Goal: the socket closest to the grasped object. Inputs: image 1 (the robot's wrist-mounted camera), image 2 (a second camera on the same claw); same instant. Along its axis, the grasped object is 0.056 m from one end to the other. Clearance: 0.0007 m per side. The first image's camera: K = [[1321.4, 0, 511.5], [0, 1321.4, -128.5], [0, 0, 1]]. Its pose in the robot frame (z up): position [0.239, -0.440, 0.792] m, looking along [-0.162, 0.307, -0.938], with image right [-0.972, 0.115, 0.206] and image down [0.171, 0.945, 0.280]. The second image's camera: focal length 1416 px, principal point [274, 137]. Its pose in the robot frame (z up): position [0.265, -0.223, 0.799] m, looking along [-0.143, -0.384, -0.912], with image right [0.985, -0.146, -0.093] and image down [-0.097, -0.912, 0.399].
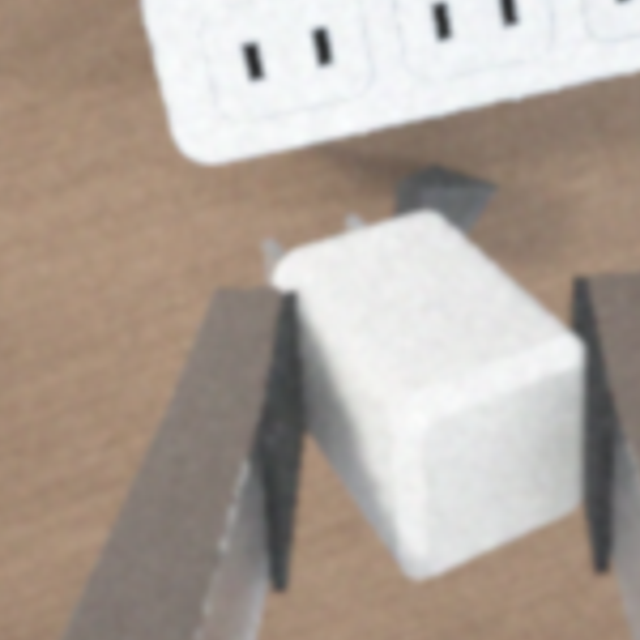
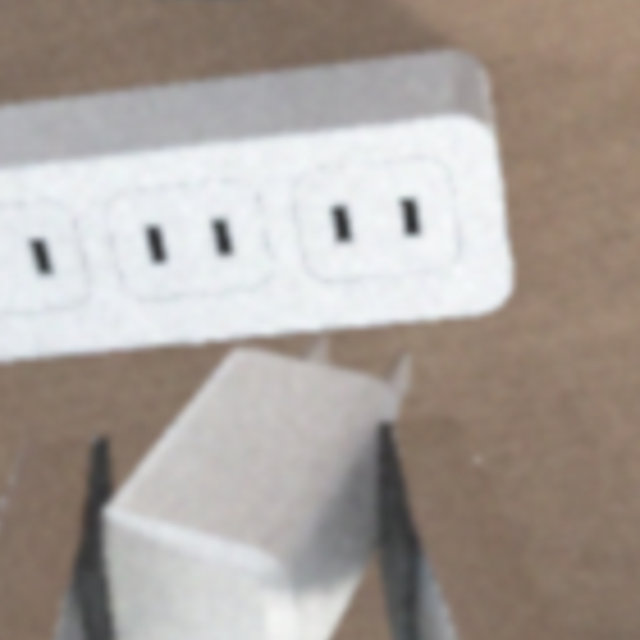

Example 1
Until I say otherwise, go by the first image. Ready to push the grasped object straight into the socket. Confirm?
Not yet. Tilt the grasped object's back end 19° left, pivoting on its tip. Turn it 8° counterclockwise, as seen from its back end. Shift the grasped object 5.9 mm toward the camera. Then guide it straight in.
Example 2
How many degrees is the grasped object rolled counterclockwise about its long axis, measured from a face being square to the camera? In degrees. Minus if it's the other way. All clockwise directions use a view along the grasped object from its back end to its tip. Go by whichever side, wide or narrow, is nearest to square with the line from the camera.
-32
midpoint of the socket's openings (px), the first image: [288, 54]
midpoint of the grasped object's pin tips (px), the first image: [309, 246]
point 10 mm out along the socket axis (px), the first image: [290, 77]
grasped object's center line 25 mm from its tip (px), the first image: [384, 330]
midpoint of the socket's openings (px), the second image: [376, 220]
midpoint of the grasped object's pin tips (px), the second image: [364, 356]
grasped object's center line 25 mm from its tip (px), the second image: [295, 459]
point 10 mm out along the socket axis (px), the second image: [374, 246]
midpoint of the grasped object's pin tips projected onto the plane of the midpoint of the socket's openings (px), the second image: [374, 192]
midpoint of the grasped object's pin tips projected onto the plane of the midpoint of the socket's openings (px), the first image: [291, 83]
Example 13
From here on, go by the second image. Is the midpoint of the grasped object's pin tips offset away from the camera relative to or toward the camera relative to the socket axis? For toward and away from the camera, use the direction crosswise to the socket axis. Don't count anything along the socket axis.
toward
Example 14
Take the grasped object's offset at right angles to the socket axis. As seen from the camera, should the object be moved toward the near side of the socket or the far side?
far
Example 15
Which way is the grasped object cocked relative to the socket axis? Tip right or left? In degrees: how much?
19° right
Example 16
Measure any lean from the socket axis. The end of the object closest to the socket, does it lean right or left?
It leans right.
